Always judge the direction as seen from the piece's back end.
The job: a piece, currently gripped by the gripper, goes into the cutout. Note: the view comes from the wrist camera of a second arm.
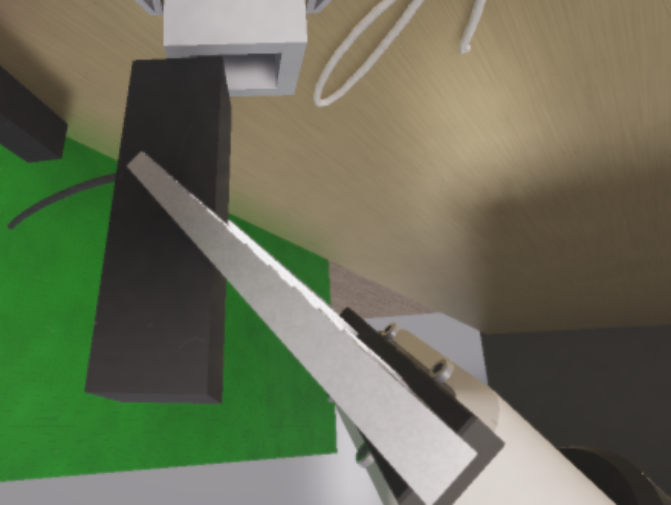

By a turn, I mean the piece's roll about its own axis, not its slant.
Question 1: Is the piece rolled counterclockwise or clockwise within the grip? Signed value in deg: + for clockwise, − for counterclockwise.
-5.6

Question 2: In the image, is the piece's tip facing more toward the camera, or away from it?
away
